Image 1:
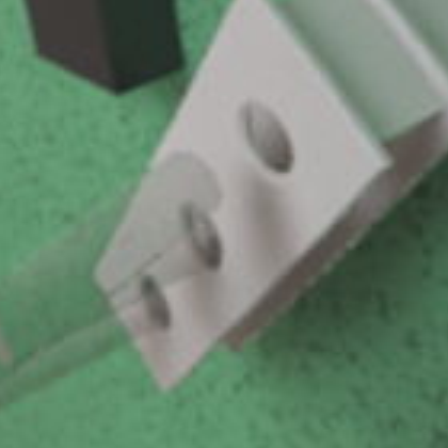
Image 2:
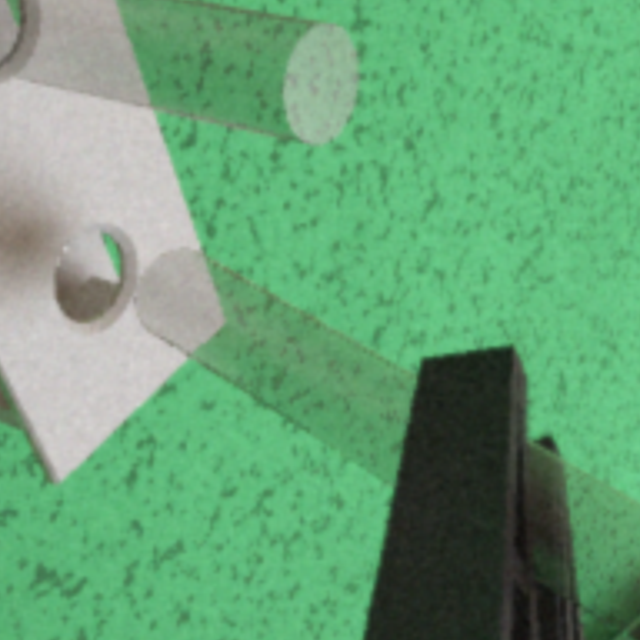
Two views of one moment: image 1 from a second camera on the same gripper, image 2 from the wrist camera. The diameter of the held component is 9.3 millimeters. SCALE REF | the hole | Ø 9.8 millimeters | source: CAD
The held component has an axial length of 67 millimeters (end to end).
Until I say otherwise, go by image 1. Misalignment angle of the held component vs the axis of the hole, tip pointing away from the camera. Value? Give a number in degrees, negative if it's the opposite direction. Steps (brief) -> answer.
If it were straight, the held component would be seen about 61° from end-on
It's seen about 56° from end-on
Its rear end leans 61 - 56 = 5° nearer to the camera, so its tip points further from the camera
=> 5
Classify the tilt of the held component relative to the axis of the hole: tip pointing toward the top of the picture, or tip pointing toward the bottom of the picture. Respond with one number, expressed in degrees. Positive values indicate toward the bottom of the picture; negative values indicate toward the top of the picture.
-10
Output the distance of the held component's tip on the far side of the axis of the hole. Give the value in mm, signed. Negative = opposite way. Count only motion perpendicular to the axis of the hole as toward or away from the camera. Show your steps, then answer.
Image 1: tip at x=196, y=179, hole at x=264, y=143
Image 2: tip at x=169, y=289, hole at x=96, y=279
Let g be the gap along the axis, d the offset away from image 1's camera, and s the offset downward in image 1
s ≈ 0.5 mm
In image 1 it looks 9.9 mm out along the axis: 0.84 g + 0.54 d = 9.9
In image 2 it looks -1.2 mm across the axis (down is positive): -0.85 d + 0.53 s = -1.2
Solving: g = 10.7 mm, d = 1.7 mm
=> 1.7
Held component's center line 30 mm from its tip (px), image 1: x=24, y=311
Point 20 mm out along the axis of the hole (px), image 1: x=141, y=201
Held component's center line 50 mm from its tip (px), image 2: x=561, y=525
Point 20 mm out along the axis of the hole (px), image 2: x=246, y=325
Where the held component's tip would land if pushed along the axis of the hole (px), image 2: x=91, y=265
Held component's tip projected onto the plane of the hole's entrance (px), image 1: x=259, y=149
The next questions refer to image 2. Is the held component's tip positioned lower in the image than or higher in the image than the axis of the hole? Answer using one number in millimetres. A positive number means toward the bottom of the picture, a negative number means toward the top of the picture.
-1.2
